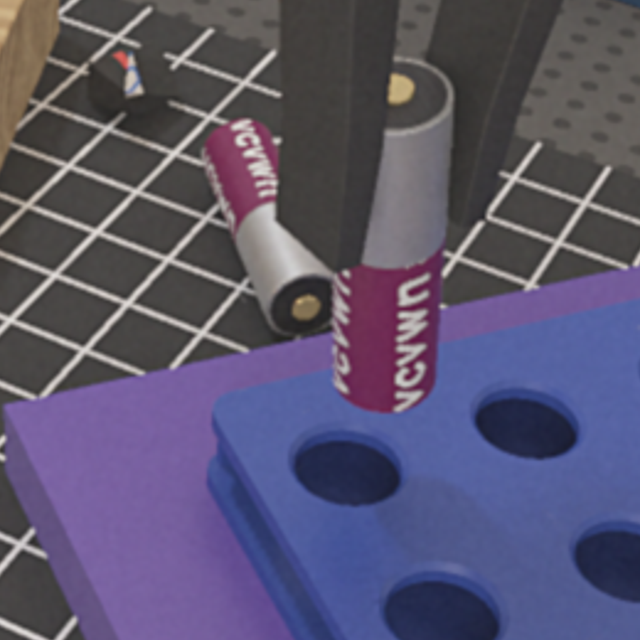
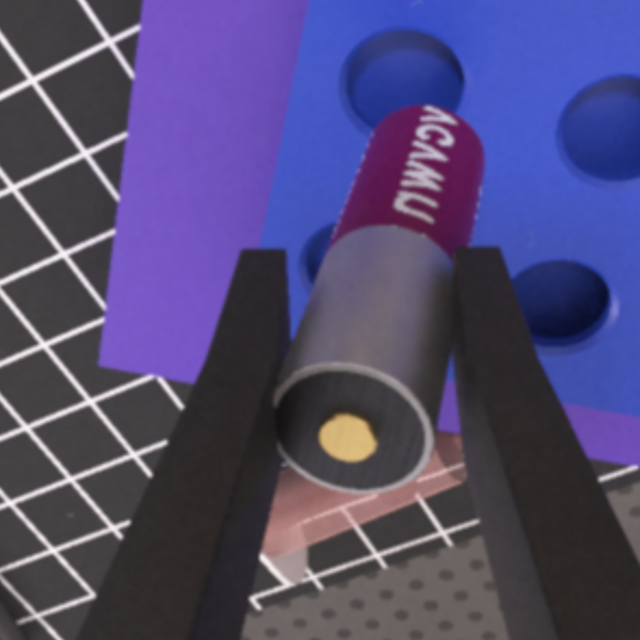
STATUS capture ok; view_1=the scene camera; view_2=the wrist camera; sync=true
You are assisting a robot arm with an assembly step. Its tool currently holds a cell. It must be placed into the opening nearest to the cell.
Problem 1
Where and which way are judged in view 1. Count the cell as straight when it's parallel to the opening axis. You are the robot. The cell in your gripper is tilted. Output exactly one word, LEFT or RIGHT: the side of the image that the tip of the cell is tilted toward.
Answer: RIGHT
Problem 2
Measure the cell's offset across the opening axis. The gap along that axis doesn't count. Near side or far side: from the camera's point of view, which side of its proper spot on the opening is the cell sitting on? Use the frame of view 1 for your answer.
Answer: Far side
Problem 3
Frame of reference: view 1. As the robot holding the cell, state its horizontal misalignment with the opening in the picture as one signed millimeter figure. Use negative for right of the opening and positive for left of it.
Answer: -4.3 mm
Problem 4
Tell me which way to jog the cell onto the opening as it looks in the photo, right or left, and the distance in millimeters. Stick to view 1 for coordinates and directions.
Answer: Left, 4.3 millimeters
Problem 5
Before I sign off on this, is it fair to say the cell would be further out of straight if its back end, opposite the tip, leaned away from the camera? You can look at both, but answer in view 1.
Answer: No
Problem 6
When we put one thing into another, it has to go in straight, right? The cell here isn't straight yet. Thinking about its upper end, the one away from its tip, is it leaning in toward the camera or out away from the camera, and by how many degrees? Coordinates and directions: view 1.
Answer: In toward the camera, 6 degrees.
